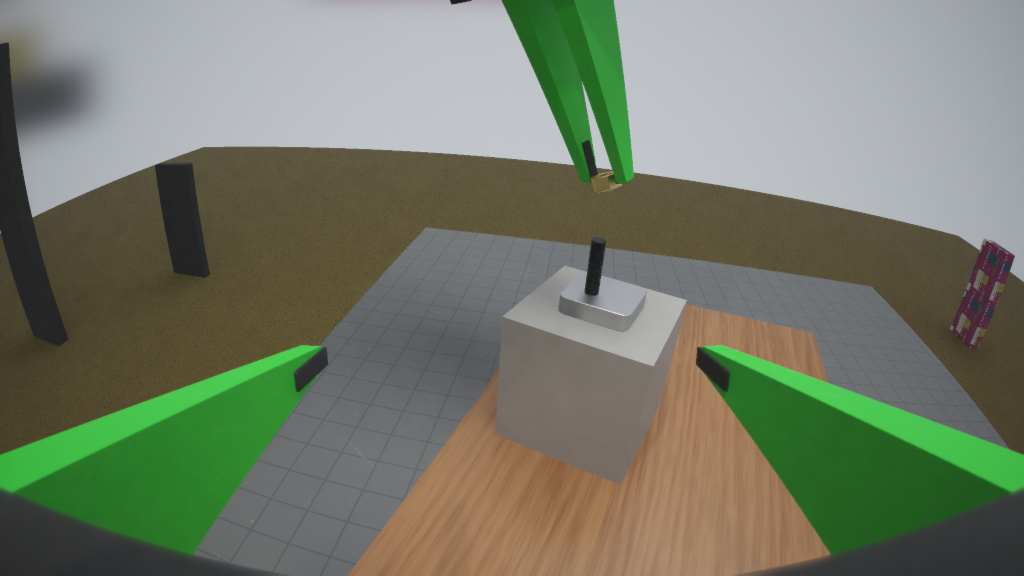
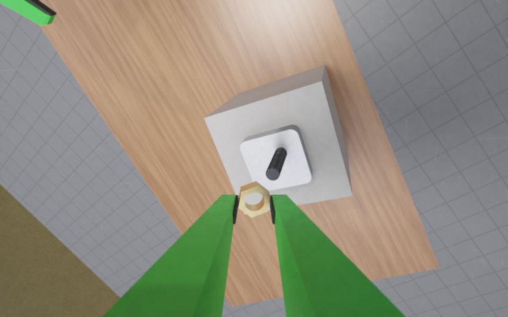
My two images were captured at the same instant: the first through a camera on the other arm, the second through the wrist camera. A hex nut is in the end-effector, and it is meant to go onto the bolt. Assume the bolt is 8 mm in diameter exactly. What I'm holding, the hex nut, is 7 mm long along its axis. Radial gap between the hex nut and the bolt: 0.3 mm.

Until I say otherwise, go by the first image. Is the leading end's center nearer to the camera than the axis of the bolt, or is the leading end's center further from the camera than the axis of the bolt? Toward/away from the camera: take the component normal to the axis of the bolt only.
Nearer
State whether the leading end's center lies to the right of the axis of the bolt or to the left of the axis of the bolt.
Right
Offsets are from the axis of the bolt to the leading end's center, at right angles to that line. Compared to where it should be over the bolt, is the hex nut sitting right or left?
right
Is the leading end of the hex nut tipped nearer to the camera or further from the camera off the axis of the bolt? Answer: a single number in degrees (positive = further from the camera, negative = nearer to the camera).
-4
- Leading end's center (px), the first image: (608, 188)
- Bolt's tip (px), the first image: (598, 239)
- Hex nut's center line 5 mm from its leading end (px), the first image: (605, 178)
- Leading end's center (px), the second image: (253, 195)
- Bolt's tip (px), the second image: (272, 174)
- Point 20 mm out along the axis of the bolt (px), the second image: (264, 193)
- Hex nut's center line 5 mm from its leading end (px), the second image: (254, 200)
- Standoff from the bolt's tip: 28.1 mm
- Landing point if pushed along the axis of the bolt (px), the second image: (265, 168)
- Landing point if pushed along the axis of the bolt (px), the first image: (600, 243)
